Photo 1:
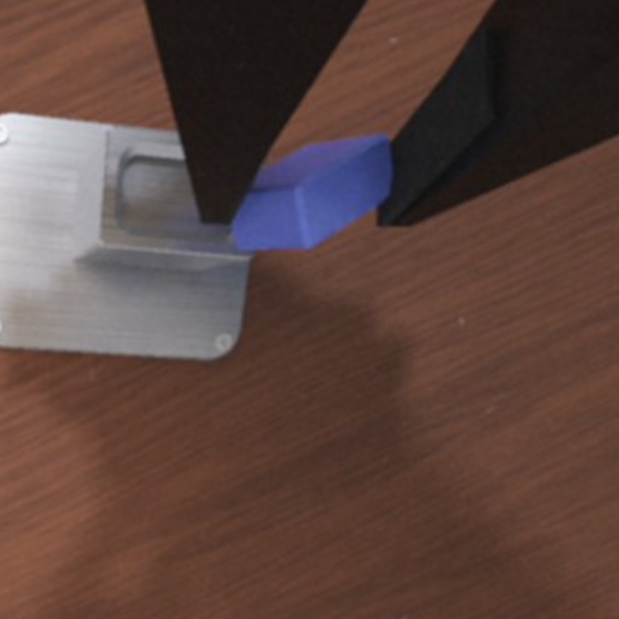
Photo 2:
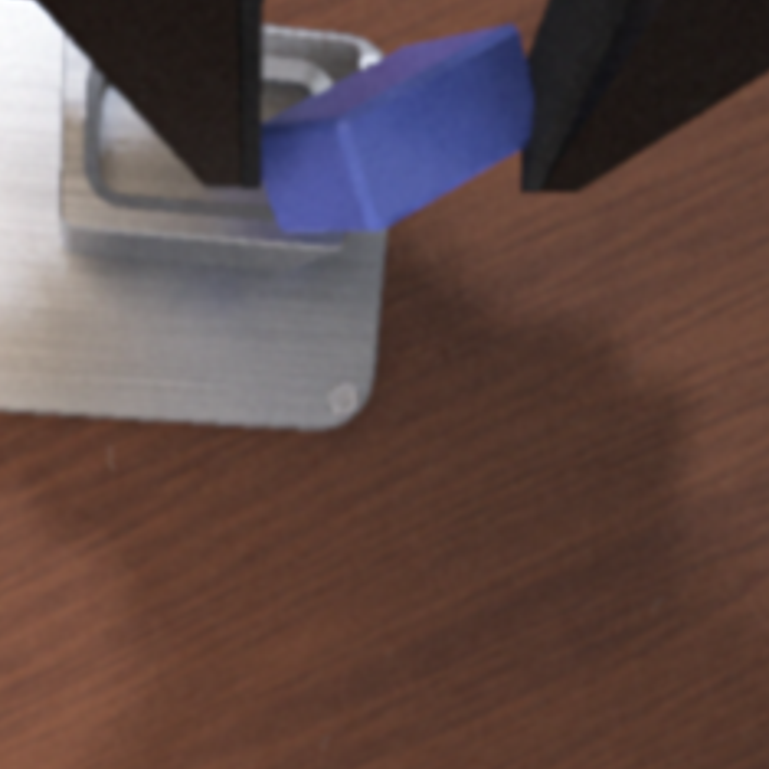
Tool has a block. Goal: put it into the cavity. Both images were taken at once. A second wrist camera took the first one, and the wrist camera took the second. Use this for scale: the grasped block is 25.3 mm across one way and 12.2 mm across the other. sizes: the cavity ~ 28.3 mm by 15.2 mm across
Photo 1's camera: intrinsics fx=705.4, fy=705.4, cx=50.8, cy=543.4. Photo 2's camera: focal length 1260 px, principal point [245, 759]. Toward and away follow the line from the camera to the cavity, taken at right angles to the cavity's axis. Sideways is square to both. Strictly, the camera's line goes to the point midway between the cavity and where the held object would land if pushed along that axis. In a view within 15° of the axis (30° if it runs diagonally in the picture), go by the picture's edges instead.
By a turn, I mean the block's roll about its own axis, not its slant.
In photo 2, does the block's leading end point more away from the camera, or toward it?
Away
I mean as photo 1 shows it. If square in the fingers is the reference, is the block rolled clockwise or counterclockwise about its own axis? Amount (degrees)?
25° counterclockwise
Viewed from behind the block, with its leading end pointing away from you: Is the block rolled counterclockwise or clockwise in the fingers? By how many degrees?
25° counterclockwise
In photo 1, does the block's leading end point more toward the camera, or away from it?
Away
